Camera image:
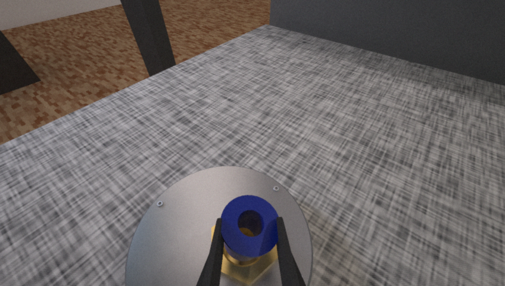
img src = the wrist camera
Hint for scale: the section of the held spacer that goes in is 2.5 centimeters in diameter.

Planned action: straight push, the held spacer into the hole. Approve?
Not yet. Swing the held spacer's back end 10 deg left, pivoting on its bottom. Move the held spacer 0.2 cm away from the camera. Then push it straight in.
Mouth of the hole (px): (243, 241)
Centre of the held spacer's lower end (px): (243, 239)
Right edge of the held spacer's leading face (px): (262, 238)
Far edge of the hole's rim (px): (242, 220)
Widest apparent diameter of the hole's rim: 44 px
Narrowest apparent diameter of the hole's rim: 41 px
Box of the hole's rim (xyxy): [222, 220, 264, 264]
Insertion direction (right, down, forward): [0.00, 0.69, 0.73]
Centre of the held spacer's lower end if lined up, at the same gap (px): (243, 236)
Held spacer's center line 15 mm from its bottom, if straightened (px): (242, 230)
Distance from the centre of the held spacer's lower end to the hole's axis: 0.2 cm
